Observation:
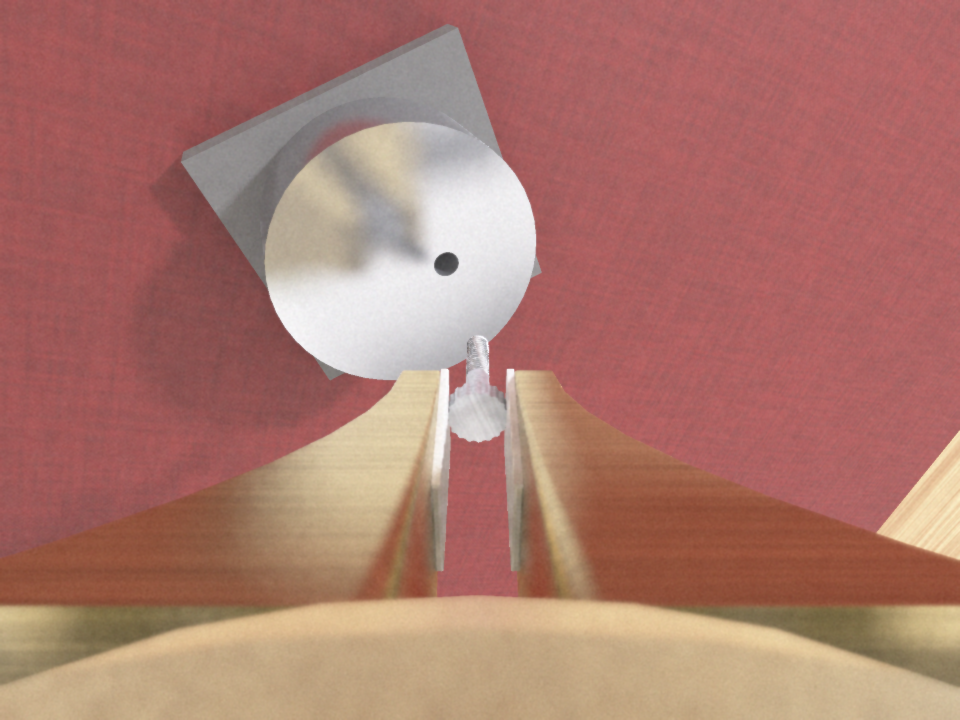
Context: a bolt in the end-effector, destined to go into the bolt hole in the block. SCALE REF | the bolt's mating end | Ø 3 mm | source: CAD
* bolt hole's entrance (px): [446, 264]
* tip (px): [477, 344]
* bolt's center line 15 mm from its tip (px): [477, 409]
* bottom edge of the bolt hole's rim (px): [446, 276]
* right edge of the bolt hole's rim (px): [458, 262]
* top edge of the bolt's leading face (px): [477, 334]
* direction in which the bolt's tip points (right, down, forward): [0.00, -0.54, 0.84]
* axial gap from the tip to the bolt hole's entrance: 15.2 mm
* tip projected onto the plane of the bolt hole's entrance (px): [447, 295]
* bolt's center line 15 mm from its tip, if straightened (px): [516, 407]
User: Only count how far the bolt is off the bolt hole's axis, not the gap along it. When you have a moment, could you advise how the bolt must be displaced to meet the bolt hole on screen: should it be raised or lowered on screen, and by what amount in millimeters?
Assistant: Raised, 5.3 mm
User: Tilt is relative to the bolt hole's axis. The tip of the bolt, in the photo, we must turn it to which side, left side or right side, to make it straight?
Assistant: left
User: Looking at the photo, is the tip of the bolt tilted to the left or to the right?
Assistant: To the right.
